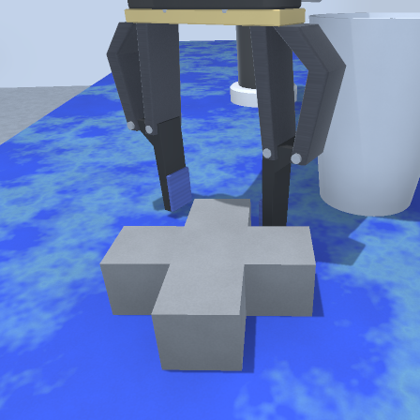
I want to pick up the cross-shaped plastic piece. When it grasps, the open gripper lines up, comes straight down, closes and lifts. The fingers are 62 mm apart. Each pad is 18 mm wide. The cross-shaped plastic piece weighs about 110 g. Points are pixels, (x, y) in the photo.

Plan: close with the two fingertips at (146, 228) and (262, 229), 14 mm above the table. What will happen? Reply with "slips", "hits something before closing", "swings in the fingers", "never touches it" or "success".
success
